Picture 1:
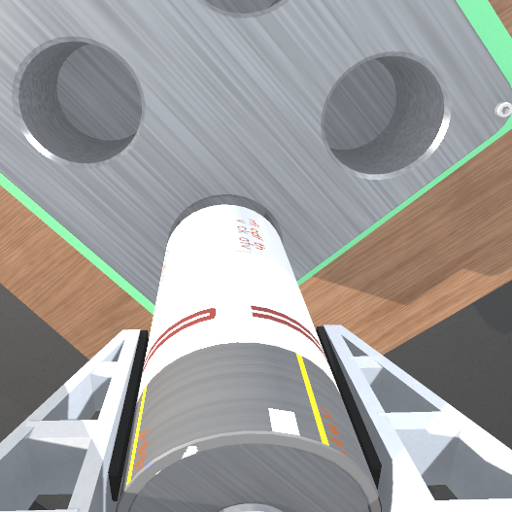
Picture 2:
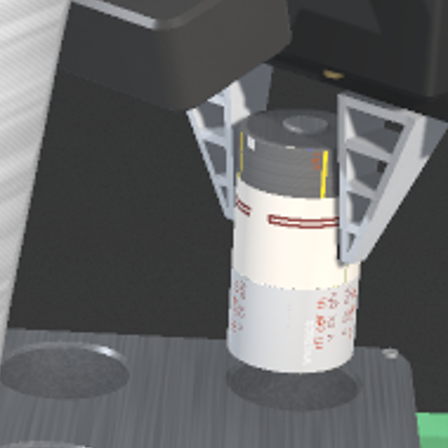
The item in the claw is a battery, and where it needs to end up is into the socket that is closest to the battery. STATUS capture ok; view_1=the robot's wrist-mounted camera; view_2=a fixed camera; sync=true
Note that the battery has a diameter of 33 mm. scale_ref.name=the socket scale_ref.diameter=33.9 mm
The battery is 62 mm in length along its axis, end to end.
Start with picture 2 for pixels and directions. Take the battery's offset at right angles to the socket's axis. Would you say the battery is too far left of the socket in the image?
Yes
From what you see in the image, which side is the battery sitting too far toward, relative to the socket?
The left
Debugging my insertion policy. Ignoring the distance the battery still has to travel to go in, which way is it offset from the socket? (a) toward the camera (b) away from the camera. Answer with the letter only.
a
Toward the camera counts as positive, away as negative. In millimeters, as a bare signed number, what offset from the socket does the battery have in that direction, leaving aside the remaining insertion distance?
3.2
